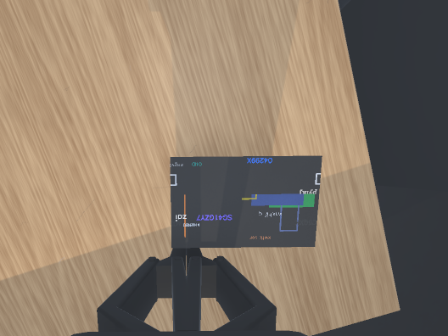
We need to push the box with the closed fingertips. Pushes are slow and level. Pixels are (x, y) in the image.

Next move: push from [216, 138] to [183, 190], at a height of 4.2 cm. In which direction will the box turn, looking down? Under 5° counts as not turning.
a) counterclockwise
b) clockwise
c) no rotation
a
